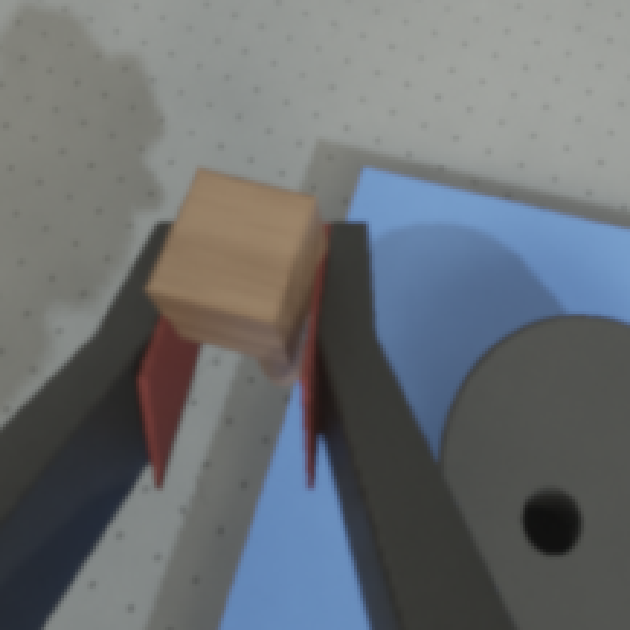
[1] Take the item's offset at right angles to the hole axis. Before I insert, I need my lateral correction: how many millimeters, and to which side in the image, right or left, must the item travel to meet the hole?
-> 39 mm, right
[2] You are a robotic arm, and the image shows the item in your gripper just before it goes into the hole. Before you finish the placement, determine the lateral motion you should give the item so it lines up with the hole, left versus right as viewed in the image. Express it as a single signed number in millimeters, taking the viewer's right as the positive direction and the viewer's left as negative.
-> +39 mm
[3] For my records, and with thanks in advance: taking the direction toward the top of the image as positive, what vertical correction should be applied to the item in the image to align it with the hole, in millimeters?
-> -20 mm
